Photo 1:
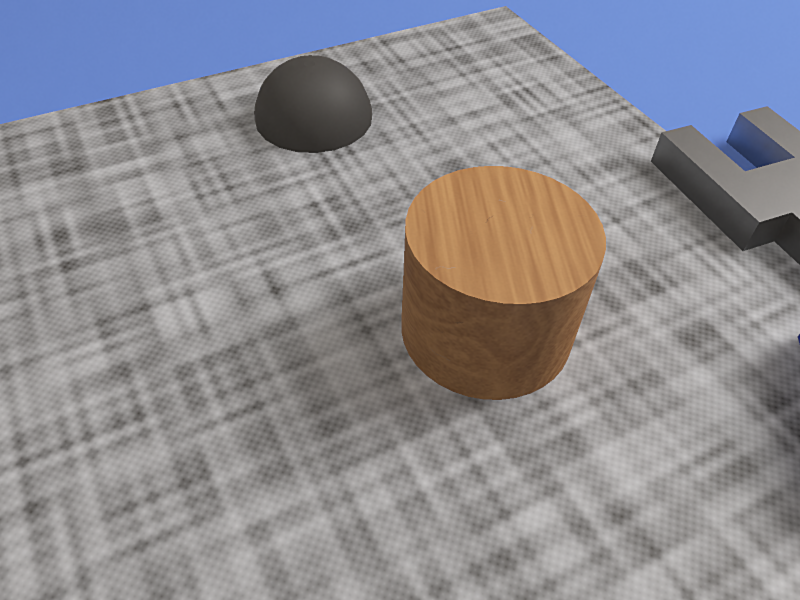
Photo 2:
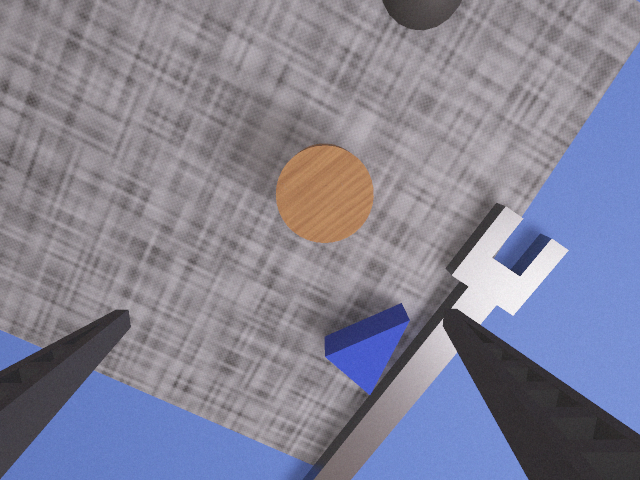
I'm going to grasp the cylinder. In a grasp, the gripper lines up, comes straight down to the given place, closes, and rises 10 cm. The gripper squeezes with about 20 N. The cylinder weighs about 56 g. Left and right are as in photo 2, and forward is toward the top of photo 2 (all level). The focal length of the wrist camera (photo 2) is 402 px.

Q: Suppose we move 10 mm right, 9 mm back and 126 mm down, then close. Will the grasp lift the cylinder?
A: No
